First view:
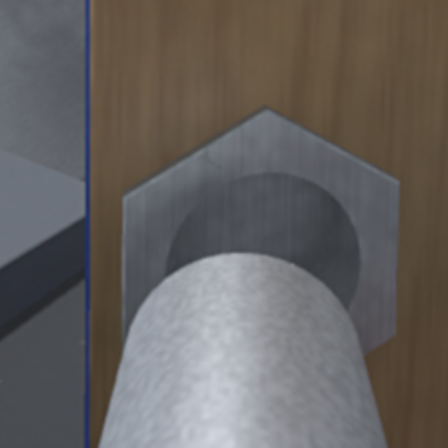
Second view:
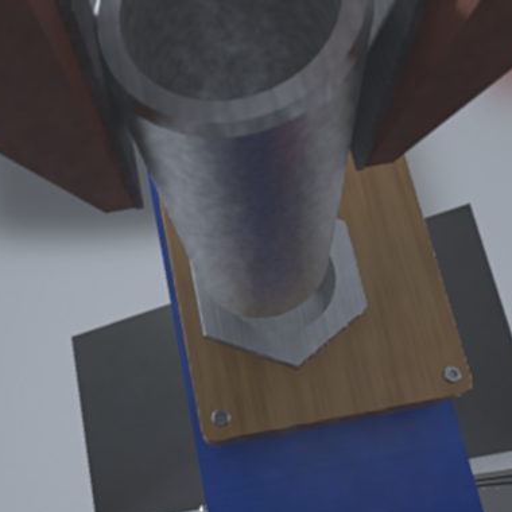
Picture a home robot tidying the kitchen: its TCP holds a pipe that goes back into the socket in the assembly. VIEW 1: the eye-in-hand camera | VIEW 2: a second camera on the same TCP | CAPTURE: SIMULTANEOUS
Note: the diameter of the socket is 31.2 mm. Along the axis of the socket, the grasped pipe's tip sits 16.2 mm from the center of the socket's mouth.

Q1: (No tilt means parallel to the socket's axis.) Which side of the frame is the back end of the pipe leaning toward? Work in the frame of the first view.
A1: Left

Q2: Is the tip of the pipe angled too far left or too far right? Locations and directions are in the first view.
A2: Too far right

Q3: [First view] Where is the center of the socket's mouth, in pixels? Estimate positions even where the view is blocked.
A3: (265, 270)

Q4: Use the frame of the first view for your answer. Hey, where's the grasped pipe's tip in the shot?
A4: (242, 369)

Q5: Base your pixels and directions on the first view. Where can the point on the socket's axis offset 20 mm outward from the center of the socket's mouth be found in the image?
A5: (297, 376)

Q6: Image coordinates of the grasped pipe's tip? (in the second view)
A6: (261, 253)

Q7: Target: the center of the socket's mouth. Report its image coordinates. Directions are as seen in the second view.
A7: (277, 276)

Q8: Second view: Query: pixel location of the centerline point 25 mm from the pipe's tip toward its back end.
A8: (252, 182)

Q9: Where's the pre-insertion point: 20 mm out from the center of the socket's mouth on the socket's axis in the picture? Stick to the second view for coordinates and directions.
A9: (288, 233)

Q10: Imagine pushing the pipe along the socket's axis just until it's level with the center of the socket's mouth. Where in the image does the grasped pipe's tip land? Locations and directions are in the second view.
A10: (256, 286)

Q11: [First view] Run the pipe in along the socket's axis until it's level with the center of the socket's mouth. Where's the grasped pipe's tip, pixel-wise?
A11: (226, 284)
